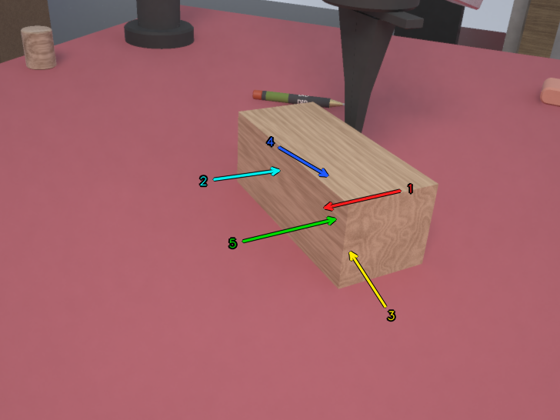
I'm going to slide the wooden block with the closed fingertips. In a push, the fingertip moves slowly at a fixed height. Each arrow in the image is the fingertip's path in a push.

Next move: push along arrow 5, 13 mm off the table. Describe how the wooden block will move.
It slides, and turns counterclockwise by about 20° (seen from above).
